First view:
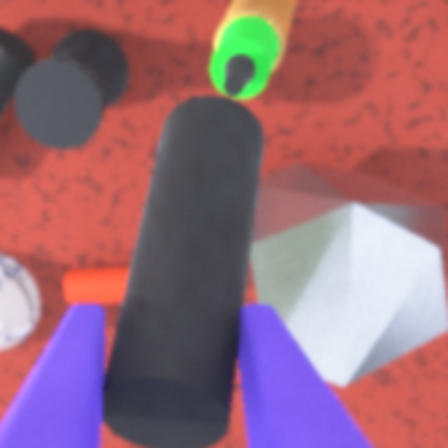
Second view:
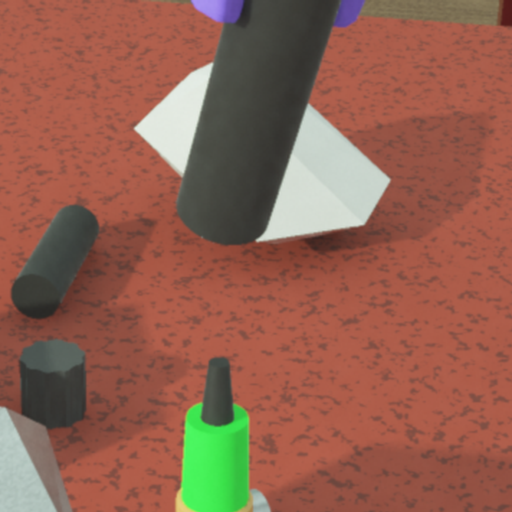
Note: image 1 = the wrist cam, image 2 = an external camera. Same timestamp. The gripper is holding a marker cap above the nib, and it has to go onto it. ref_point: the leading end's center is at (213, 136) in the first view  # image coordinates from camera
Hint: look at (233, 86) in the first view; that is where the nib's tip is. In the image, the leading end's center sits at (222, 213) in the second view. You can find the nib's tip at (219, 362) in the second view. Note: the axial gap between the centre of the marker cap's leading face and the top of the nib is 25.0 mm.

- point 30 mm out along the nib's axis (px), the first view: (208, 152)
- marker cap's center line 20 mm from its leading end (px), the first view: (194, 242)
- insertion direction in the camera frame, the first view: [0.19, -0.52, 0.83]
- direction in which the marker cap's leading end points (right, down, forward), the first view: [0.16, -0.78, 0.61]
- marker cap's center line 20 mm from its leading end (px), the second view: (253, 107)
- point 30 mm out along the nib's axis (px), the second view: (224, 183)
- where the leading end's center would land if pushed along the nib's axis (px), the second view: (217, 361)
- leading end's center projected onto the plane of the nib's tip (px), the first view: (233, 84)
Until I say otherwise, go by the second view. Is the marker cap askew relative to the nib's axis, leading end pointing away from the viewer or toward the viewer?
away
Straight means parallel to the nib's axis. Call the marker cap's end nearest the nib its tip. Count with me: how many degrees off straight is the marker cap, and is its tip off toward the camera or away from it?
16 degrees, away from the camera.
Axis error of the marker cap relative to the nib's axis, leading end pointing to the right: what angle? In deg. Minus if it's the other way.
-11
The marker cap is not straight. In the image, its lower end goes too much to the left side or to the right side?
left
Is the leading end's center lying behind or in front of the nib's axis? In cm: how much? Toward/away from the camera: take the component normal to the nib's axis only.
0.03 cm behind
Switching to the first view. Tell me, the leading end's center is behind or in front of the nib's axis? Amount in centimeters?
0.03 cm in front
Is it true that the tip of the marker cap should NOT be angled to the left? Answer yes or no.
yes
